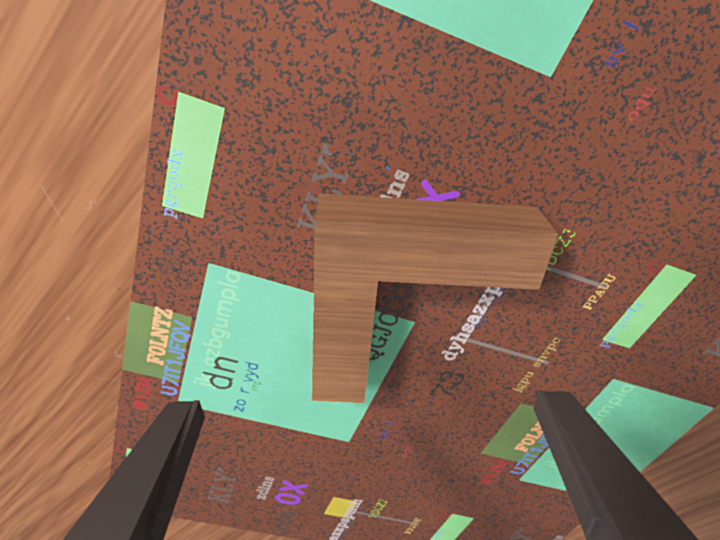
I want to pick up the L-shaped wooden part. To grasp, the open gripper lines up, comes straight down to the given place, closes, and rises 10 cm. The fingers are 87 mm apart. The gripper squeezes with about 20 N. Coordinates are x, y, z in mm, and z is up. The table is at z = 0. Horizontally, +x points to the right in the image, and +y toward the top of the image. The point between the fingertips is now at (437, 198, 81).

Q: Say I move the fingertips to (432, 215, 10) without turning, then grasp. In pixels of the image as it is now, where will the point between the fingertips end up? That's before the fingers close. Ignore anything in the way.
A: (350, 221)

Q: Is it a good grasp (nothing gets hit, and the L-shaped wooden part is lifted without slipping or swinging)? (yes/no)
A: no

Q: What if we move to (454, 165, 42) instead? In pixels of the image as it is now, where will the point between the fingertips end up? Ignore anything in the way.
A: (411, 380)

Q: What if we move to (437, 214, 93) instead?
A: (370, 396)
